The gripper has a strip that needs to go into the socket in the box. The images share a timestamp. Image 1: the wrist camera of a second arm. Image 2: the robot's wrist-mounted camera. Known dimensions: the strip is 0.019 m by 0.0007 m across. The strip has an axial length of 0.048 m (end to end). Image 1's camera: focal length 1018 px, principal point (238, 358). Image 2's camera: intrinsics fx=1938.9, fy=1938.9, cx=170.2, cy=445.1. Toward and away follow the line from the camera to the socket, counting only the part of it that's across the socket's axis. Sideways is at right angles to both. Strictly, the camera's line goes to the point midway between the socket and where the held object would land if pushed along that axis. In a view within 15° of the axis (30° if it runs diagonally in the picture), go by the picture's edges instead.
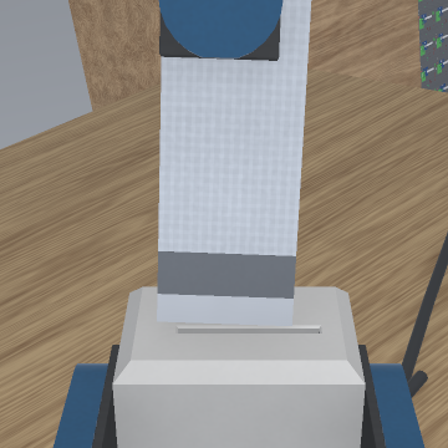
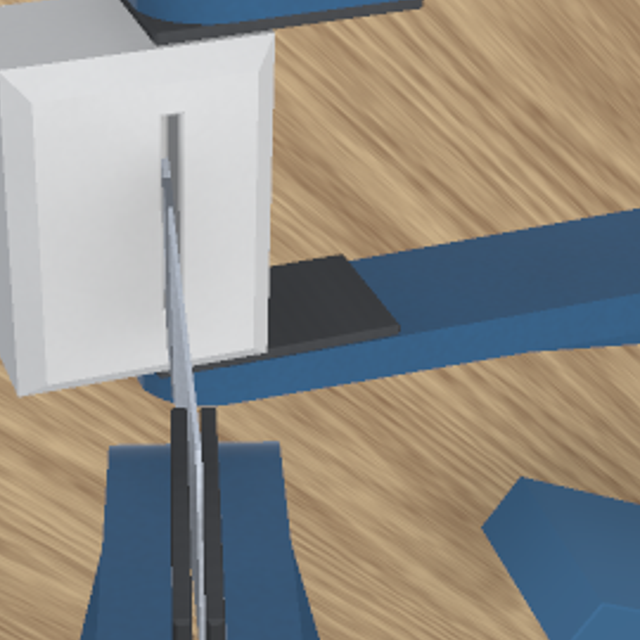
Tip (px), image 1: (224, 323)
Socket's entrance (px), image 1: (248, 329)
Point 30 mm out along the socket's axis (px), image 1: (249, 122)
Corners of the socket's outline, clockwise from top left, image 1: (178, 326), (319, 326), (319, 332), (177, 332)
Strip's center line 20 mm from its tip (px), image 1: (230, 180)
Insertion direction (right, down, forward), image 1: [0.00, 0.84, 0.54]
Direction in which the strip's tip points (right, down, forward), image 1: [-0.04, 0.95, 0.31]
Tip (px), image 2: (167, 253)
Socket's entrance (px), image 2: (172, 216)
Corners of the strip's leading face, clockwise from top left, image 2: (160, 159), (168, 159), (174, 341), (166, 341)
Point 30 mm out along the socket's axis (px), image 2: (287, 390)
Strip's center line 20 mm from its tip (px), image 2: (179, 364)
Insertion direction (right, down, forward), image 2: [-0.30, -0.55, 0.78]
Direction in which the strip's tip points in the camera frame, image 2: [-0.05, -0.54, 0.84]
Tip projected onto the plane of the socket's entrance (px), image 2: (165, 250)
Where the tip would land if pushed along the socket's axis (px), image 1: (224, 327)
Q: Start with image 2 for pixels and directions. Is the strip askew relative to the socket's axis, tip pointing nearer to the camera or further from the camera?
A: Further
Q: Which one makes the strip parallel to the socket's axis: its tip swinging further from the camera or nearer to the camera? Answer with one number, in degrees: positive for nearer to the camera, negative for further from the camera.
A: 9
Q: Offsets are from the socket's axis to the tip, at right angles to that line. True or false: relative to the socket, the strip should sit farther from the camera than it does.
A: False
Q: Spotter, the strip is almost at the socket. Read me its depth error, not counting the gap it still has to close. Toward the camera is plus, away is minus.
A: -2.7 mm
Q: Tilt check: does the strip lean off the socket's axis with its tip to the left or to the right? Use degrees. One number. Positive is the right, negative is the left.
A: 12
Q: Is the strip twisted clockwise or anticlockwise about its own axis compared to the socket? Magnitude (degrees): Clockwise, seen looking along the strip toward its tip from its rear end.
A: 1 degree anticlockwise
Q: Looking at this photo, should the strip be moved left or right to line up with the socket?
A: It should be moved right.
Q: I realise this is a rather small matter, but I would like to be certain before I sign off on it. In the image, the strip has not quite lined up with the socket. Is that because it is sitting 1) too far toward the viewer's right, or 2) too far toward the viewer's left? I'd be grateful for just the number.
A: 2
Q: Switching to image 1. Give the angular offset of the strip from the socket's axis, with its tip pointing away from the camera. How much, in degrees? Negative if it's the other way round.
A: -15
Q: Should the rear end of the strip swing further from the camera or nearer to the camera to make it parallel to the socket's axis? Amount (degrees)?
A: 15 degrees nearer
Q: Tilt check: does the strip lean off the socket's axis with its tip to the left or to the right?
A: Left
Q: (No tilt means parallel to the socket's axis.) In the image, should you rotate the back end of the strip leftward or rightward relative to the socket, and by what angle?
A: Leftward, 2°
